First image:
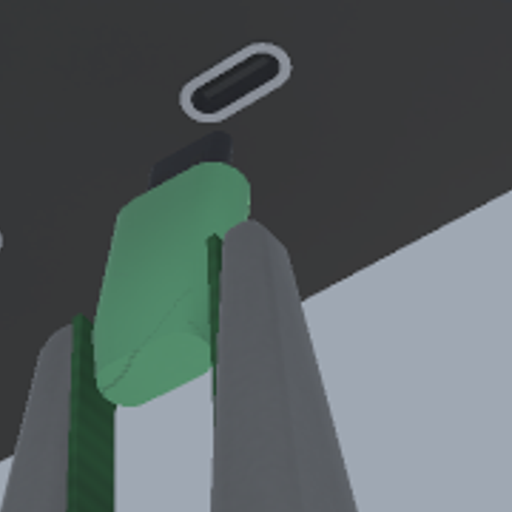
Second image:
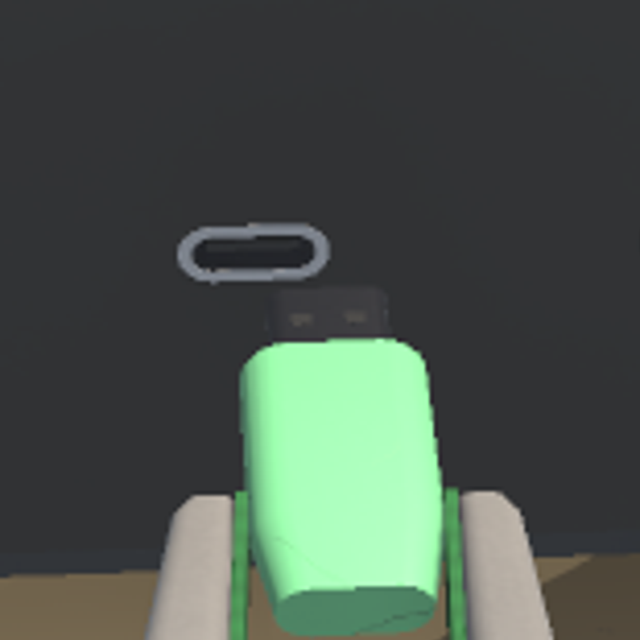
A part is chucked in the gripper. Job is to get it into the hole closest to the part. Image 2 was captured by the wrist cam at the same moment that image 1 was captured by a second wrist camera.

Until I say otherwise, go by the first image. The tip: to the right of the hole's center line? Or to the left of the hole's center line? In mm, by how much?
Left, 3.3 mm

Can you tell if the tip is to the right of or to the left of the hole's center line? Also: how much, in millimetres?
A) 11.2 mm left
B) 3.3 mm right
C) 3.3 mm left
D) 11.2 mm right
C

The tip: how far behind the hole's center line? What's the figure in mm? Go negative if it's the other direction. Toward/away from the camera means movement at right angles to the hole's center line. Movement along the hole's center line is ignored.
3.6

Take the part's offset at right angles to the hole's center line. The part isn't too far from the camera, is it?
Yes, it is.

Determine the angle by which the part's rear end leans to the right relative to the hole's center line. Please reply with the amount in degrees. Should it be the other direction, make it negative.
-3

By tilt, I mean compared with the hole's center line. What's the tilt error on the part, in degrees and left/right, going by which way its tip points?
3° right

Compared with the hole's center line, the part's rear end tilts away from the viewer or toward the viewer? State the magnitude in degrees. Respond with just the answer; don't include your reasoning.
Toward, 2 degrees

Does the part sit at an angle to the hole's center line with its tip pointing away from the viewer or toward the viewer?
Away
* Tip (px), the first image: [192, 156]
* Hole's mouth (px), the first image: [235, 83]
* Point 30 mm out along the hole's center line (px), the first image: [222, 310]
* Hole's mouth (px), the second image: [253, 253]
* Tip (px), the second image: [325, 298]
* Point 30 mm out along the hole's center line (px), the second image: [262, 557]
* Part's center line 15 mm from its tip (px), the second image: [340, 457]
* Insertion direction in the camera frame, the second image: [-0.02, -0.71, 0.70]
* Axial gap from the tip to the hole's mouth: 6.0 mm
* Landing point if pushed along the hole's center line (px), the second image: [321, 243]
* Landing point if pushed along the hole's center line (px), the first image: [195, 115]
